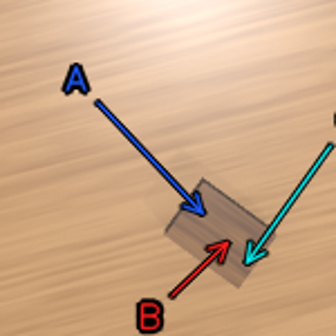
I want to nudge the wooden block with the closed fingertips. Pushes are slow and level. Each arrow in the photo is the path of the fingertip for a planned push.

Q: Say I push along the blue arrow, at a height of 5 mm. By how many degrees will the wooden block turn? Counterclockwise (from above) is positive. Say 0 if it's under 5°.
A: 0
